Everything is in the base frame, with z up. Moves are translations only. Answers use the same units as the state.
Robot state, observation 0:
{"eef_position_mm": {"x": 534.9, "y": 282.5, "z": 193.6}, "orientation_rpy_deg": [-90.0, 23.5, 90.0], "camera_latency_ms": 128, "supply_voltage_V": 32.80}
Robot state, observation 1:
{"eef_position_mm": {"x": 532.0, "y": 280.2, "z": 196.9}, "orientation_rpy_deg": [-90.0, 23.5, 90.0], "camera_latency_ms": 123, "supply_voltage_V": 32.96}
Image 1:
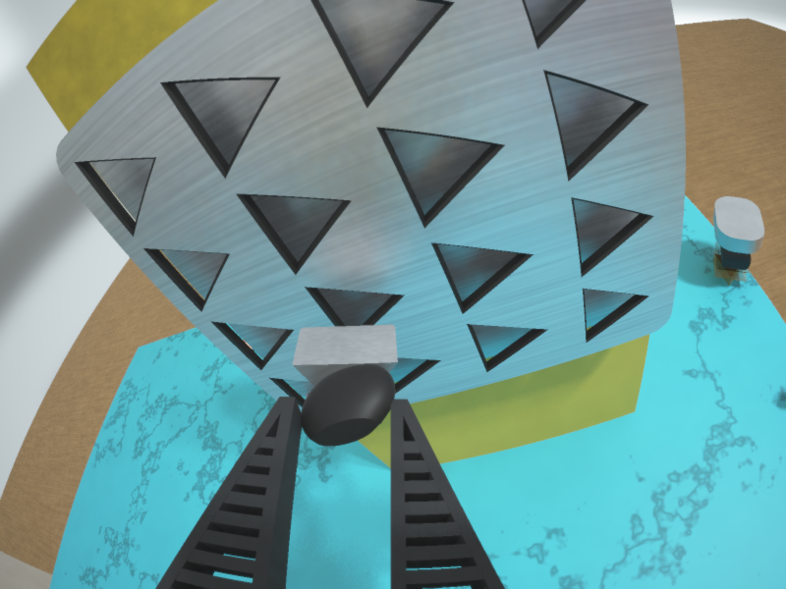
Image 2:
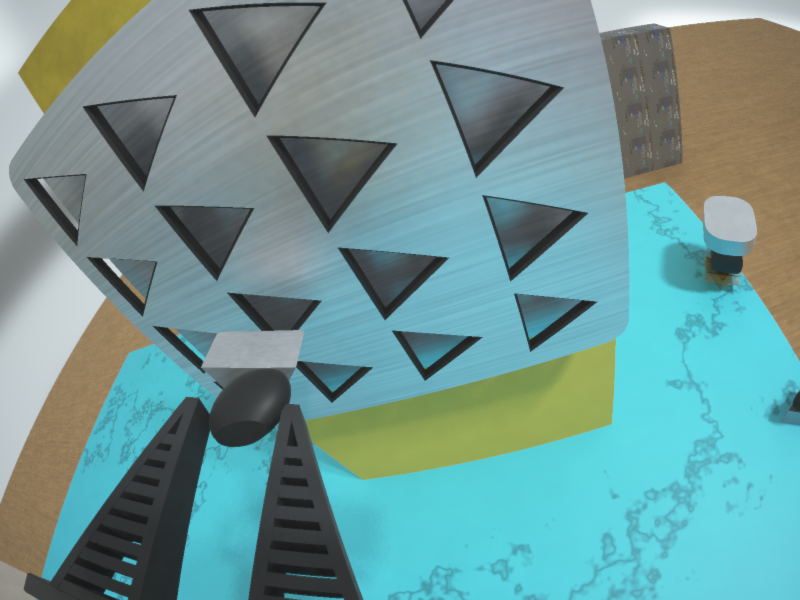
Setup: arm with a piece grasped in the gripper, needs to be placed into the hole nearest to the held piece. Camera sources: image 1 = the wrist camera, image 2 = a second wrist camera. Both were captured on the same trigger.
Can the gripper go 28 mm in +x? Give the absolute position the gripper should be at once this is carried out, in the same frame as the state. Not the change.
{"x": 560.0, "y": 280.2, "z": 196.9}
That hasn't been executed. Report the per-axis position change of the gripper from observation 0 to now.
{"x": -2.9, "y": -2.3, "z": 3.3}
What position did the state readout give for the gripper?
{"x": 532.0, "y": 280.2, "z": 196.9}
